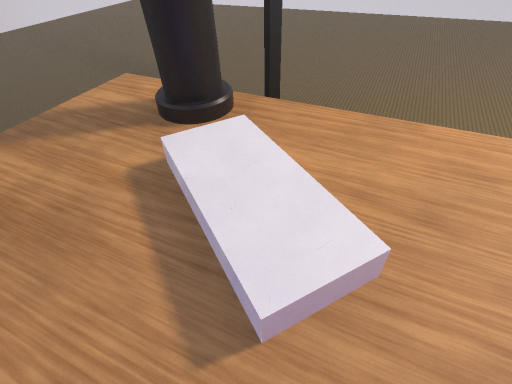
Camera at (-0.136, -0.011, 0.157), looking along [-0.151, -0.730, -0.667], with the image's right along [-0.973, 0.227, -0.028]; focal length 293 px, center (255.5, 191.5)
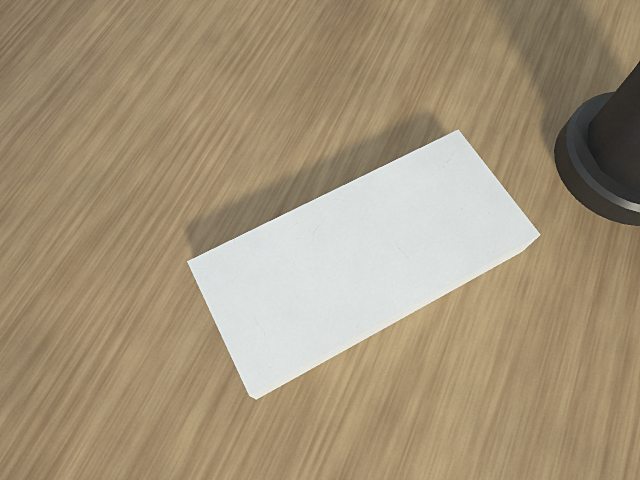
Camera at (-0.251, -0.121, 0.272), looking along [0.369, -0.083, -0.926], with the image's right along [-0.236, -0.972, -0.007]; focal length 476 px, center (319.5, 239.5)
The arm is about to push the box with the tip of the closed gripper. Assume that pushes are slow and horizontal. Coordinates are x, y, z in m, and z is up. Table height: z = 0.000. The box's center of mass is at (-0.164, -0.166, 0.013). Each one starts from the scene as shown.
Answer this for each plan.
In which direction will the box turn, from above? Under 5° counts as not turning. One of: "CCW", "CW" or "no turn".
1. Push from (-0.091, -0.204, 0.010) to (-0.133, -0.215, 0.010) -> CW
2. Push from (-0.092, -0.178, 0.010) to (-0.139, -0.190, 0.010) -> CW
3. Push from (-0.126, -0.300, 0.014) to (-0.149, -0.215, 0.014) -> no turn
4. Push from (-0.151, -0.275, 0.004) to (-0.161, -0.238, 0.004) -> no turn
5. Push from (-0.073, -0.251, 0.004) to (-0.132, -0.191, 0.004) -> CW
